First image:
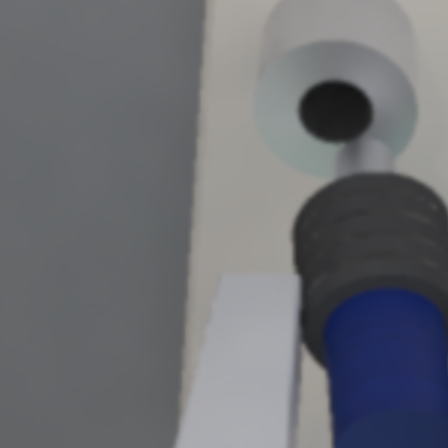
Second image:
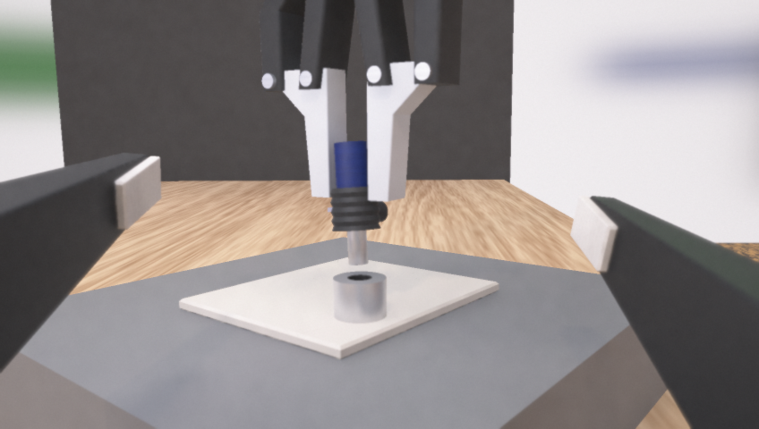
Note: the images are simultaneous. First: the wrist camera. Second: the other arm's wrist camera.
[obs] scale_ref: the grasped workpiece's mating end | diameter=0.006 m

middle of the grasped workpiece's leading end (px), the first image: (363, 161)
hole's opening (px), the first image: (335, 112)
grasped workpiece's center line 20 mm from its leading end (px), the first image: (381, 305)
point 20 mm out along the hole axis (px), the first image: (328, 241)
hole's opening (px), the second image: (359, 277)
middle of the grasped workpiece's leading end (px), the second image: (358, 264)
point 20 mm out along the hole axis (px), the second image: (358, 211)
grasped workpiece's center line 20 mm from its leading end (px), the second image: (354, 198)
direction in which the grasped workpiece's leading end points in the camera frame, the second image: [0.06, 1.00, 0.04]
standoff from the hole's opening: 3 mm
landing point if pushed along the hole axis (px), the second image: (358, 274)
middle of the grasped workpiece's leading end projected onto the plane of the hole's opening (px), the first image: (364, 143)
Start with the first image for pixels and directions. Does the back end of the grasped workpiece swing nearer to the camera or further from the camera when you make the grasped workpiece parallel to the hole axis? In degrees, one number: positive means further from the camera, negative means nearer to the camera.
-3
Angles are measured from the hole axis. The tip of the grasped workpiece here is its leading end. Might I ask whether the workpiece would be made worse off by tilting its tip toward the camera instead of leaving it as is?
Yes
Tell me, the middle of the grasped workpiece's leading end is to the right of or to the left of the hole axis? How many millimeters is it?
right, 3 mm
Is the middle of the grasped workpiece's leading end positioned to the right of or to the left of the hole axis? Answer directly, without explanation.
right
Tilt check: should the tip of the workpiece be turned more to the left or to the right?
right
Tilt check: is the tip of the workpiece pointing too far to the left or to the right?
left
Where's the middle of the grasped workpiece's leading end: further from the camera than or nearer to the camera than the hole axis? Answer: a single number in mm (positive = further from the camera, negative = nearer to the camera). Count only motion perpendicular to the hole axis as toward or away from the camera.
3
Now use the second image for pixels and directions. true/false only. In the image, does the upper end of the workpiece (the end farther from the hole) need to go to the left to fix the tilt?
false
